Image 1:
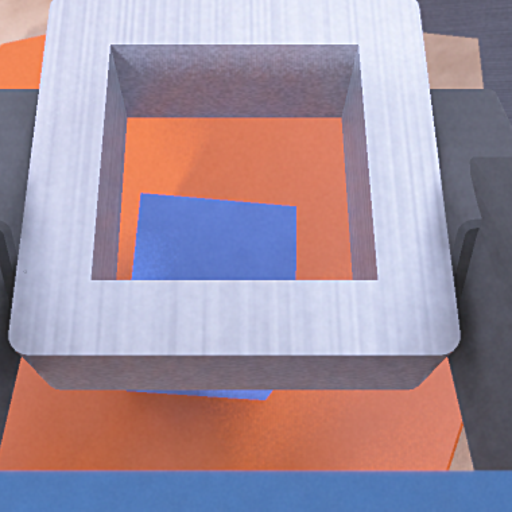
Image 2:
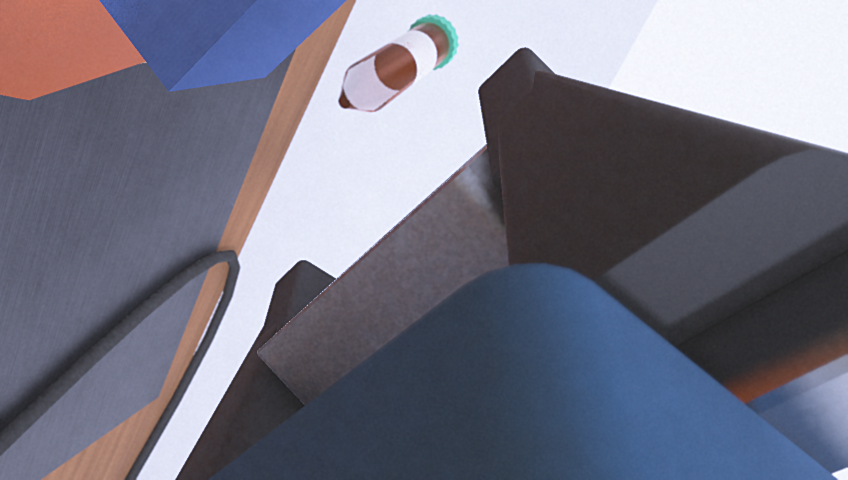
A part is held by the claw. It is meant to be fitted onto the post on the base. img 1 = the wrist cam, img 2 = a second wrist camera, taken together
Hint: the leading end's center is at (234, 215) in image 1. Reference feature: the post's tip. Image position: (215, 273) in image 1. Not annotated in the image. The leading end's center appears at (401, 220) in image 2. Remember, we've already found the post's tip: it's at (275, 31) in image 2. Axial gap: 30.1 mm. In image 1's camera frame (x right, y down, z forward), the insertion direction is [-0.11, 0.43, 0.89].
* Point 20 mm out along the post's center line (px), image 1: (230, 216)
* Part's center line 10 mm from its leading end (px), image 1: (234, 171)
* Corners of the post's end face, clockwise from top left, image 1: (140, 192), (296, 206), (295, 360), (124, 348)
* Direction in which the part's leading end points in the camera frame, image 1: [0.00, 0.44, 0.90]
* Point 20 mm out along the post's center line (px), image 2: (364, 153)
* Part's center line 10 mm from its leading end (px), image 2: (451, 276)
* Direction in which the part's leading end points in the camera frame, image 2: [-0.67, -0.74, -0.05]
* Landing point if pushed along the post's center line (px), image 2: (261, 29)
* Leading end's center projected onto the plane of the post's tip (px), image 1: (209, 303)

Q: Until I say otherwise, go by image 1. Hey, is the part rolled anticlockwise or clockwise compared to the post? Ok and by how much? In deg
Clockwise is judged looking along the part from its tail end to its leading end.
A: 2° anticlockwise

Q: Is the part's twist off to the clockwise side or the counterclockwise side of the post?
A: counterclockwise

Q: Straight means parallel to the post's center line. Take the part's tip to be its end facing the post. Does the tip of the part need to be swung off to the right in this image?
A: No.

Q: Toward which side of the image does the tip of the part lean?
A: Right

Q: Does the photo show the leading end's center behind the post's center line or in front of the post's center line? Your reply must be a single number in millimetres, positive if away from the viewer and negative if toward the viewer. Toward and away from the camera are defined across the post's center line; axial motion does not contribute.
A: -4

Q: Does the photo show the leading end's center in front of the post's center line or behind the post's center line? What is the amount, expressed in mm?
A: 4 mm in front

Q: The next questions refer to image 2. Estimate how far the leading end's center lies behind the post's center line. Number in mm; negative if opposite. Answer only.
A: -4

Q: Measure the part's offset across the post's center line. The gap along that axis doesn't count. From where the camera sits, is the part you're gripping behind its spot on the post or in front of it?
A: In front
